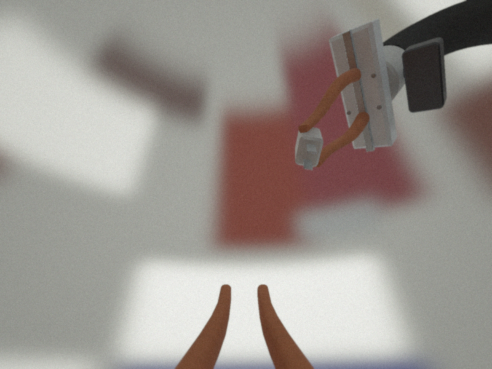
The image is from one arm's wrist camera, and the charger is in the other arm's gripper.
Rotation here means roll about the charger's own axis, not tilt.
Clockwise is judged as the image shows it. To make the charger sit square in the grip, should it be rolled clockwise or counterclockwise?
counterclockwise
